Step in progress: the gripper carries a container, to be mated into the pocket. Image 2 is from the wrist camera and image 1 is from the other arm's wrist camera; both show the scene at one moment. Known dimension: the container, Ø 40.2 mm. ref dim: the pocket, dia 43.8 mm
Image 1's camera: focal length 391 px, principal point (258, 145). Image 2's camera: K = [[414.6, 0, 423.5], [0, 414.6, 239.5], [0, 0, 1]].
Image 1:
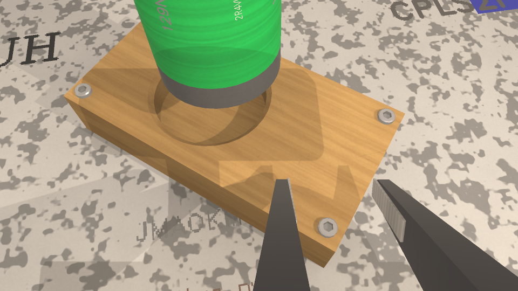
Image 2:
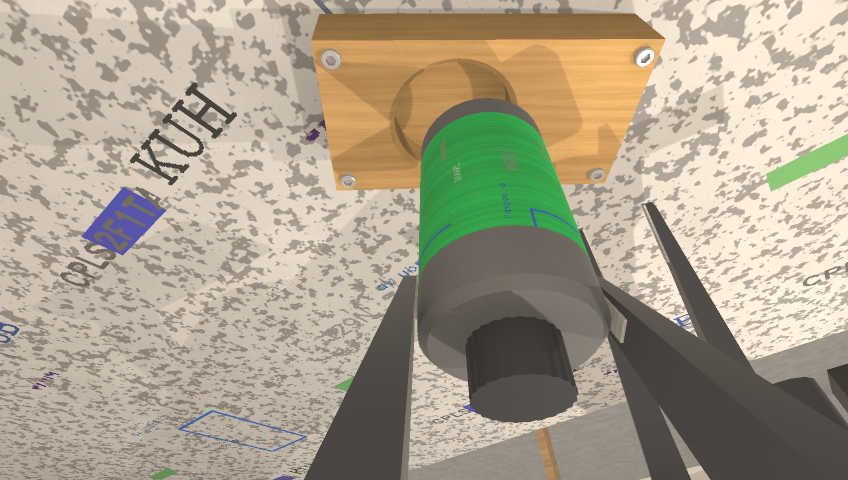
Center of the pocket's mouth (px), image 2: (453, 123)
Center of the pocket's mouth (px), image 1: (210, 92)
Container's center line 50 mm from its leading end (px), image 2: (498, 258)
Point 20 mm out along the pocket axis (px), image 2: (460, 154)

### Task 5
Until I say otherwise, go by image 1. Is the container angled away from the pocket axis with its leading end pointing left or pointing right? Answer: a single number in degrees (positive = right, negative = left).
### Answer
+2
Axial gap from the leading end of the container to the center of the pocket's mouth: 19 mm
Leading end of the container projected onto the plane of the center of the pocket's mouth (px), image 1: (225, 99)

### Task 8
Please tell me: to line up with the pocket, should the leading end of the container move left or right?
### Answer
Left

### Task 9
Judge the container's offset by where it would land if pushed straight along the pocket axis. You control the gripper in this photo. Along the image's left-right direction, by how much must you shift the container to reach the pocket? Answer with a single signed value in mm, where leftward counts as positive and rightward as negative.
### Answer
+5 mm
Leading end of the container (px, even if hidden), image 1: (220, 65)
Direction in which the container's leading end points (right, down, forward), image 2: [0.01, -0.69, 0.72]

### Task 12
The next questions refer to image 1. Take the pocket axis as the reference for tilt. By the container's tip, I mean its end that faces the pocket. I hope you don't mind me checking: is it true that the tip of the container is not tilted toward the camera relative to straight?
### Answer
No

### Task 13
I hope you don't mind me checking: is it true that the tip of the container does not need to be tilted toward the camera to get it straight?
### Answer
Yes

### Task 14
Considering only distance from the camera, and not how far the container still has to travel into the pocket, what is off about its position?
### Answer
It is too close to the camera

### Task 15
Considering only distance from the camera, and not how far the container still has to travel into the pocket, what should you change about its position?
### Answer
Move it farther from the camera
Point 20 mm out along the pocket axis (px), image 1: (203, 56)
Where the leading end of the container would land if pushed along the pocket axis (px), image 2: (471, 122)
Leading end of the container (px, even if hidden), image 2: (480, 152)
